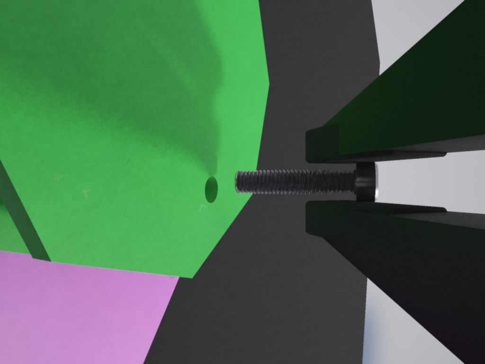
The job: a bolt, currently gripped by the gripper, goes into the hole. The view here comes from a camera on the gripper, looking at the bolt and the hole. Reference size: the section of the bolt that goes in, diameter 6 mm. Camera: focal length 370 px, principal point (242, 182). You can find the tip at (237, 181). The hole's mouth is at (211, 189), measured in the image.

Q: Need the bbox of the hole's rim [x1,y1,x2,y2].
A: [204, 176, 217, 203]
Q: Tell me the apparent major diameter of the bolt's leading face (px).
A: 23 px
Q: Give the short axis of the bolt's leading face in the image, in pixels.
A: 6 px
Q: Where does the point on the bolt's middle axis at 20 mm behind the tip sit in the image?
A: (318, 181)
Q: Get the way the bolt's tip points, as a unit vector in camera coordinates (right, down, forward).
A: [-0.96, 0.00, 0.27]
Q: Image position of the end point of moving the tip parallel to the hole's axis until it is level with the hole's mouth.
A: (215, 180)
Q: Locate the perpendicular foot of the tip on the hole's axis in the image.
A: (234, 190)
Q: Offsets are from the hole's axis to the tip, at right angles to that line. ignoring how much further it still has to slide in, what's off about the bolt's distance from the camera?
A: it's too far
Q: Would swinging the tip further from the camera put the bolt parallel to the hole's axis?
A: Yes
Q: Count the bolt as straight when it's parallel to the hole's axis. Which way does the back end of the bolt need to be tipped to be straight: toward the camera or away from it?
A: The back end needs to be tipped toward the camera.
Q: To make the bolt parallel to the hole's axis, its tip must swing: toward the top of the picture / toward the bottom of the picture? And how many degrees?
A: Up, 3 degrees
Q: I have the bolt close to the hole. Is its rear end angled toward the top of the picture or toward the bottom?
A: Top
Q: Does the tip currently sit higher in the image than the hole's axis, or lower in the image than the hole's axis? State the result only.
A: Higher
